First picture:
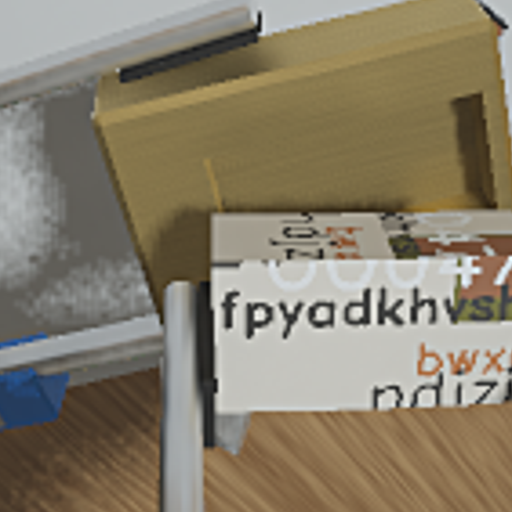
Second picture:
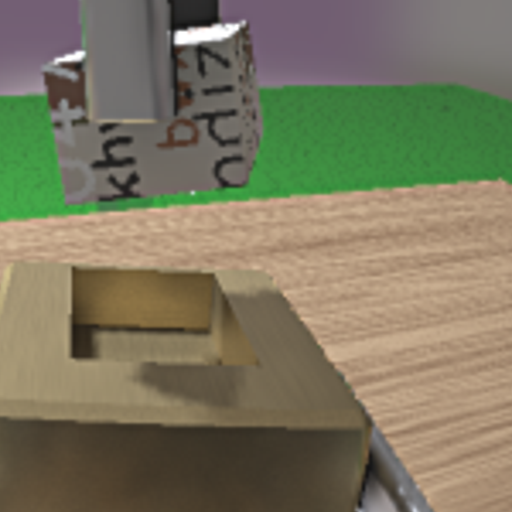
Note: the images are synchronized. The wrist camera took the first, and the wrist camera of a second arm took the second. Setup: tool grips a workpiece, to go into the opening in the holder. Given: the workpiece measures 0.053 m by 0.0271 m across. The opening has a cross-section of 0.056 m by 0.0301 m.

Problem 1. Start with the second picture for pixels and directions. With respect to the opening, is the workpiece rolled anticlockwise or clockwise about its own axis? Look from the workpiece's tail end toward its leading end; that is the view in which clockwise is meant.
Clockwise

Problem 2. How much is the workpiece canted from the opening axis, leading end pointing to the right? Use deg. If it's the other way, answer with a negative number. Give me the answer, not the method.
+11

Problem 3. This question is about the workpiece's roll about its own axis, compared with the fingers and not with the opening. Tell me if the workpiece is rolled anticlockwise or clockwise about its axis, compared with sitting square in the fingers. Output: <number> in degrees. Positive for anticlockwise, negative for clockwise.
+1

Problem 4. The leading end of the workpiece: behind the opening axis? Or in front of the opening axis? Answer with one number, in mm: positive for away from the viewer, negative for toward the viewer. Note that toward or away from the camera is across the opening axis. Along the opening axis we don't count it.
-4.3
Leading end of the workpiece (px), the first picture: (361, 283)
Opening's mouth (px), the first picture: (357, 190)
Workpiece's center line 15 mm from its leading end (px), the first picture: (373, 320)
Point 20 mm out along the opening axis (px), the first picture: (376, 243)
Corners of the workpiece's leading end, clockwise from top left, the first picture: (212, 215), (510, 209), (497, 345), (213, 353)
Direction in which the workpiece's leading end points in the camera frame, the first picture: [0.02, -0.26, 0.97]
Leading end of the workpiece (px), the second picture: (178, 162)
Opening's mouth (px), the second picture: (153, 309)
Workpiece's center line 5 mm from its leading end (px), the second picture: (174, 133)
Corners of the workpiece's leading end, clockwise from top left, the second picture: (65, 205), (129, 145), (263, 129), (247, 186)
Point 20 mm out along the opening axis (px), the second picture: (160, 201)
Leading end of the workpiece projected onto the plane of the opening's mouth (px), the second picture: (168, 317)
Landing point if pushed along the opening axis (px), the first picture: (337, 205)
